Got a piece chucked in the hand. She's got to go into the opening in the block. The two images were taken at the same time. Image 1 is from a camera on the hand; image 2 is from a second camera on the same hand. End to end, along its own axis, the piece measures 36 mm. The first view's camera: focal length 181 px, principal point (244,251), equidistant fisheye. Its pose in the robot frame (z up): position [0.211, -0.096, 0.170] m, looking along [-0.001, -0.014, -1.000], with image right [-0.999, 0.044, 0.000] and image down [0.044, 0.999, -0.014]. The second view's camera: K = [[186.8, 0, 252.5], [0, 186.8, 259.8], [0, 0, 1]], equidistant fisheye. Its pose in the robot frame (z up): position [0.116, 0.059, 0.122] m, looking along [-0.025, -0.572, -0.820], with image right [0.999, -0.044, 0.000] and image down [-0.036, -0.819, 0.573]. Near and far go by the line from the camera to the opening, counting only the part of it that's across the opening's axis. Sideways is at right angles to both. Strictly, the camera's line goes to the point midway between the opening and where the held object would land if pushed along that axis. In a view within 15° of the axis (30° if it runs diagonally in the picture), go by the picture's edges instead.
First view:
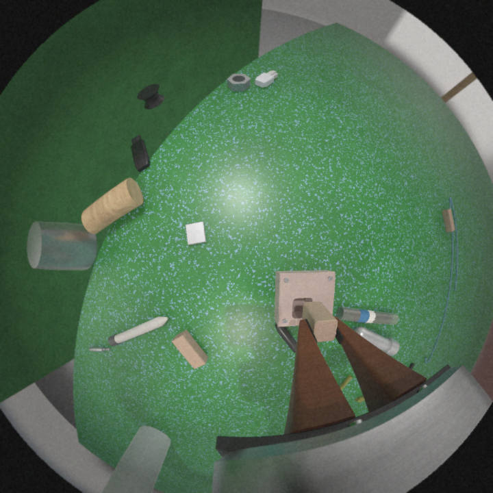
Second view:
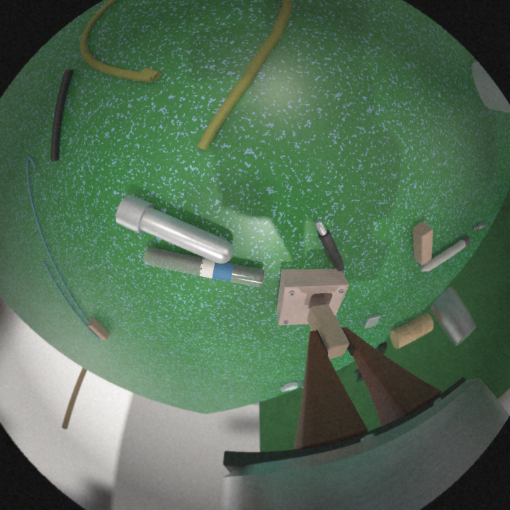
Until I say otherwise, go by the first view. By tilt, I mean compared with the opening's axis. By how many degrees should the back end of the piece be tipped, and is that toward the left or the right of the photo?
6°, toward the right.

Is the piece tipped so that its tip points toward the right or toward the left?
Its tip points toward the right.

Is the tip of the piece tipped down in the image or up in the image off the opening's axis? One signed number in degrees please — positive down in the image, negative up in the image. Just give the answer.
-4

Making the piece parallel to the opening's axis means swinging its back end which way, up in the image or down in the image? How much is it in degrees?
4° up

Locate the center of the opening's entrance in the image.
(302,308)

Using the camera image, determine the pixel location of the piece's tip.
(311,310)

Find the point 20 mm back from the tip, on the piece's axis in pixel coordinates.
(318,320)

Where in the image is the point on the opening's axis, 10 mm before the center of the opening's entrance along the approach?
(306,311)

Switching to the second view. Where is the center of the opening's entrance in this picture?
(320,301)

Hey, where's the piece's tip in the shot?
(317,312)

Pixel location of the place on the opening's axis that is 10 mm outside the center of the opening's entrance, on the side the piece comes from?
(323,311)

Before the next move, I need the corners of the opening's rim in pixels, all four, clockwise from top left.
(311,293), (333,292), (327,308), (307,309)

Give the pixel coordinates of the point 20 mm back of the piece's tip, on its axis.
(327,332)

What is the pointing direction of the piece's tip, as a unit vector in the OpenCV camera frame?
[-0.10, -0.51, 0.86]

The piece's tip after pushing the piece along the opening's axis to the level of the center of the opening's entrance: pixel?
(314,302)

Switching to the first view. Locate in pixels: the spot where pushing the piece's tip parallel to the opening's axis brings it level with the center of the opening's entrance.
(307,307)
